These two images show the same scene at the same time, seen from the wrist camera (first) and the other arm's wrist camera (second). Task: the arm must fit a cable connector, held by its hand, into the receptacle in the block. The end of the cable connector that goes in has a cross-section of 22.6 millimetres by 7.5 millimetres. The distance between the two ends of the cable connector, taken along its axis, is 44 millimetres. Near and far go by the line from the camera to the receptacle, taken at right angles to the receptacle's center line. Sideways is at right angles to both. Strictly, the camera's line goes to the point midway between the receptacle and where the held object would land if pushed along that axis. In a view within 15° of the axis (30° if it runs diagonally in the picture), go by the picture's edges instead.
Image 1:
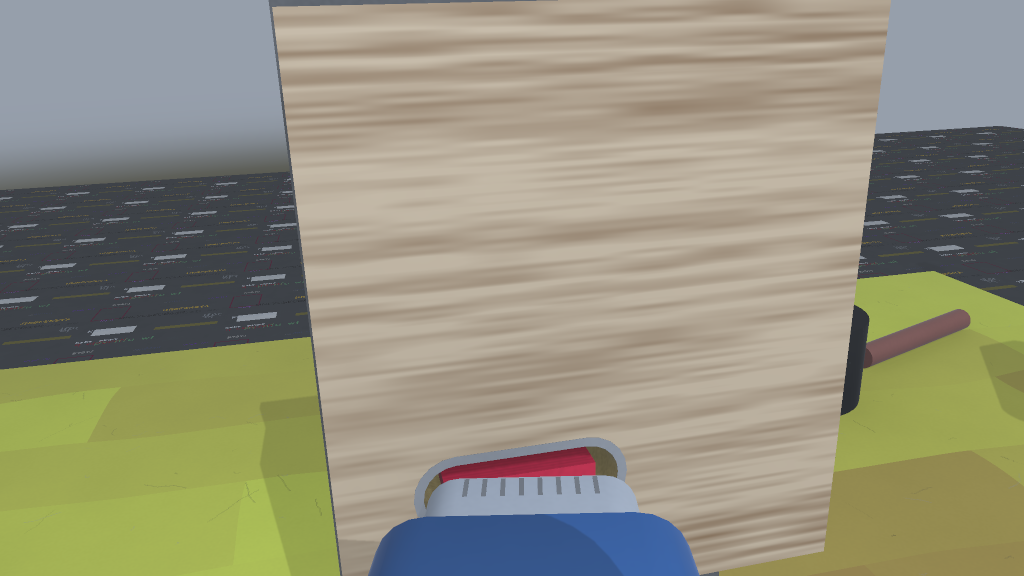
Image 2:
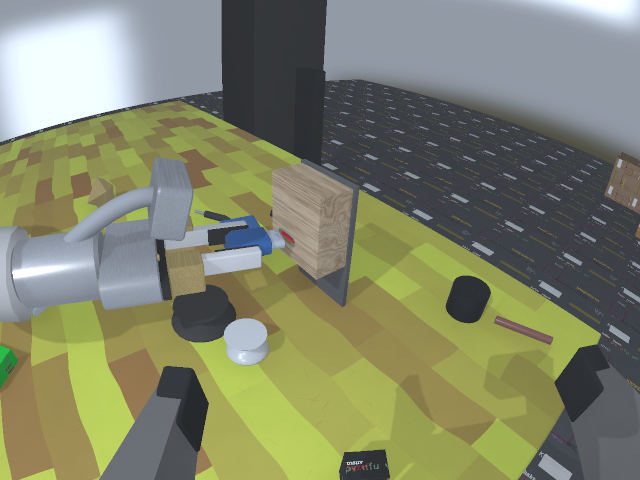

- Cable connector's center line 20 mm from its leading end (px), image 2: (257, 241)
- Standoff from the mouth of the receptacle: 5.7 mm
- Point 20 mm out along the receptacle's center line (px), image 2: (265, 245)
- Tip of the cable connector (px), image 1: (531, 507)

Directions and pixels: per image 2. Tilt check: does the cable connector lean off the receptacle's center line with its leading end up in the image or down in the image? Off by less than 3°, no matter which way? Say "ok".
Down
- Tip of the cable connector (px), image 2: (280, 238)
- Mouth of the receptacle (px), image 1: (523, 486)
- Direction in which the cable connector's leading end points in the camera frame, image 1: [0.02, -0.25, 0.97]
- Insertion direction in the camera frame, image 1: [-0.23, -0.31, 0.93]
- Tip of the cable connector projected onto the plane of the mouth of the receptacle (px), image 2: (286, 236)

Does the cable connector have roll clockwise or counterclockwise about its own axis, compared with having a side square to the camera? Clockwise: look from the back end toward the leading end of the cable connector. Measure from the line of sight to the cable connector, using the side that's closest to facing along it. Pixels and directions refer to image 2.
Clockwise
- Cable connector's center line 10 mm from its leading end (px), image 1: (532, 563)
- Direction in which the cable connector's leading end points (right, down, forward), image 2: [0.91, -0.13, 0.40]
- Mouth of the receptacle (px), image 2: (286, 237)

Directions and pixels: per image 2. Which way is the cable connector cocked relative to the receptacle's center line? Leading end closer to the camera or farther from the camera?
Closer

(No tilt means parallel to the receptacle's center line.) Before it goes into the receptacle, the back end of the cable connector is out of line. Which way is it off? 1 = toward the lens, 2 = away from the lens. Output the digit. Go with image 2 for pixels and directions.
2
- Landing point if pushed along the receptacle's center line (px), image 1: (519, 478)

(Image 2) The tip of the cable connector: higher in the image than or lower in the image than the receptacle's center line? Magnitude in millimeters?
1.1 mm higher

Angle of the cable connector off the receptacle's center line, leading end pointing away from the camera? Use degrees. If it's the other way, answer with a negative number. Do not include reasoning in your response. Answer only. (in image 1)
9

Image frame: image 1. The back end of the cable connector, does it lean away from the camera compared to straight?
No
